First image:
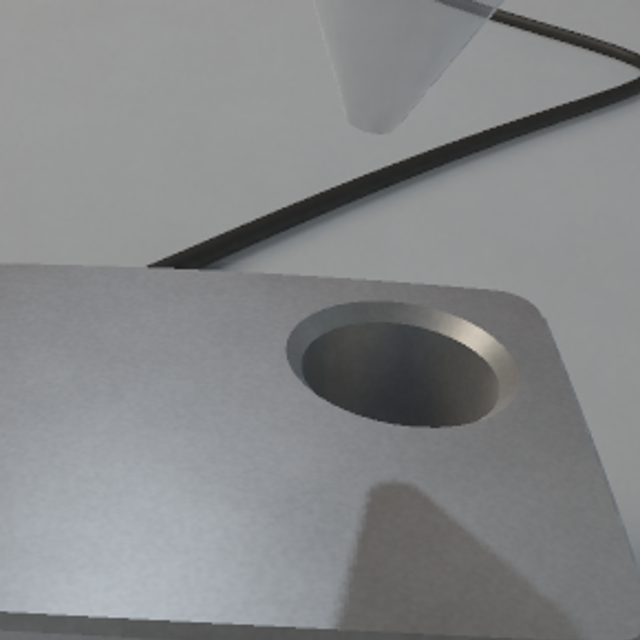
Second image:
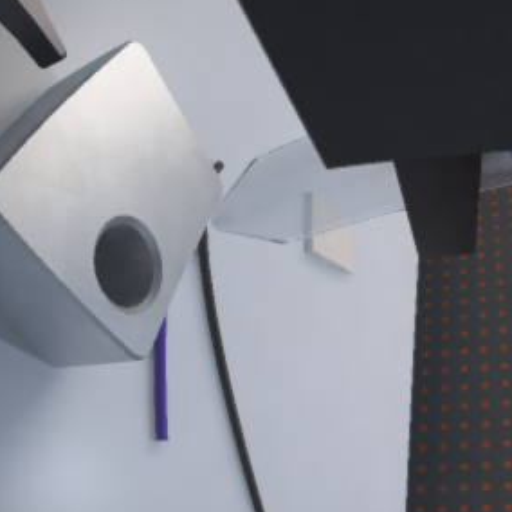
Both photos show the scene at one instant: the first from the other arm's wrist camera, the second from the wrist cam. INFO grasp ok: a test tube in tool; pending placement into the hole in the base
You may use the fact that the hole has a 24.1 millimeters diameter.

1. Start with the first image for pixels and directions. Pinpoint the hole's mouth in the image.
(403, 359)
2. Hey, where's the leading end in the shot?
(371, 120)
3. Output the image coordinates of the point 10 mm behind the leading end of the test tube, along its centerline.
(389, 37)
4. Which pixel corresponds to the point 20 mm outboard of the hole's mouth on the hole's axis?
(426, 206)
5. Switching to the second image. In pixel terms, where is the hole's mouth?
(129, 264)
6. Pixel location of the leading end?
(218, 220)
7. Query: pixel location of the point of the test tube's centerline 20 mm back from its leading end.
(276, 198)
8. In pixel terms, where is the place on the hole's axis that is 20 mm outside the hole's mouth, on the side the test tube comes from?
(181, 251)
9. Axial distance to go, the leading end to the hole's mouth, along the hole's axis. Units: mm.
30.2 mm
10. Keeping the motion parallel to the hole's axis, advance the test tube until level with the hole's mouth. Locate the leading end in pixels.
(137, 242)
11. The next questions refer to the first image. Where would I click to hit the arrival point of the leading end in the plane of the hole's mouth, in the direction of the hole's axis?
(344, 361)
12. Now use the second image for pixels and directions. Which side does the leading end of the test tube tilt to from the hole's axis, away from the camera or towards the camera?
away
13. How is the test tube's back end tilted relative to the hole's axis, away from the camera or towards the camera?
towards
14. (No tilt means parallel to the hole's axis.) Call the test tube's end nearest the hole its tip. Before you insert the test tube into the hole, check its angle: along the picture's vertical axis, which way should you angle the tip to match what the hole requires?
Up
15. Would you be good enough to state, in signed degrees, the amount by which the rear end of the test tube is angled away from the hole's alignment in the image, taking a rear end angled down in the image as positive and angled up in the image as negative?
-5°
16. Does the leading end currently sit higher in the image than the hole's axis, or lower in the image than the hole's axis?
higher
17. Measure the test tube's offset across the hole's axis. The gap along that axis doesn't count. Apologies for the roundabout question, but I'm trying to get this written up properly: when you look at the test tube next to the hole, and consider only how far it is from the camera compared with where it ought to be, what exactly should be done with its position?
Move it closer to the camera
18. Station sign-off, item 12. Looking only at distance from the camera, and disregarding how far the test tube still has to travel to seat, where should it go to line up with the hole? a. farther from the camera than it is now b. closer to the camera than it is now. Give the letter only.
b
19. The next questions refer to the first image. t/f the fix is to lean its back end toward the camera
false
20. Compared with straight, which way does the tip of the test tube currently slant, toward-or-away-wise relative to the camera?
Away from the camera
